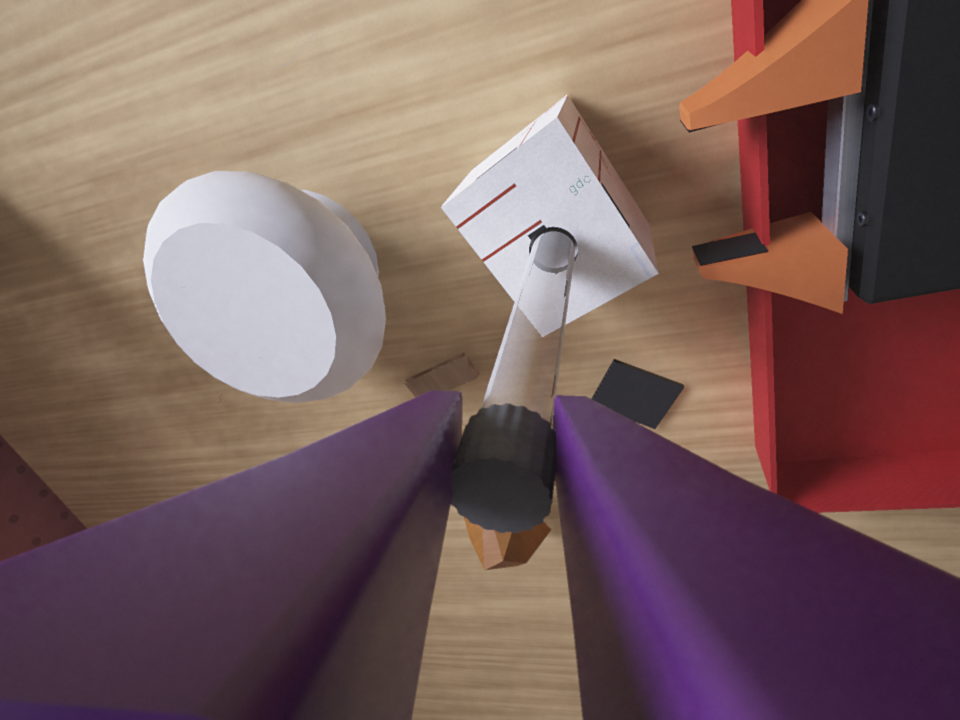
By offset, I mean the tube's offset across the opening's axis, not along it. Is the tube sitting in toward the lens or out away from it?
in

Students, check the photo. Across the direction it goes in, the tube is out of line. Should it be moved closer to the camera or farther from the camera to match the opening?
Farther

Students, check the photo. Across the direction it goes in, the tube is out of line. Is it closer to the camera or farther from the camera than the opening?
Closer
